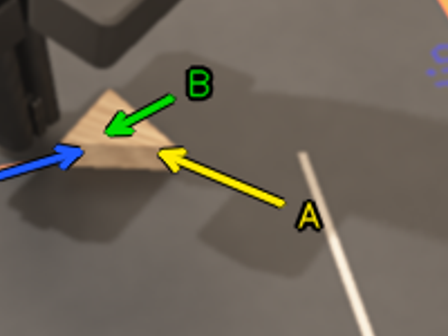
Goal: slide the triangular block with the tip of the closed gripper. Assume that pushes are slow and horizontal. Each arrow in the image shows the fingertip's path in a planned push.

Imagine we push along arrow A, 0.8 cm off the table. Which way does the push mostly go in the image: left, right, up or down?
left

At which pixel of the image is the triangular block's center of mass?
(116, 136)

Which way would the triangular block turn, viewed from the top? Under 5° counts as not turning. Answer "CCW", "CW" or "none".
none
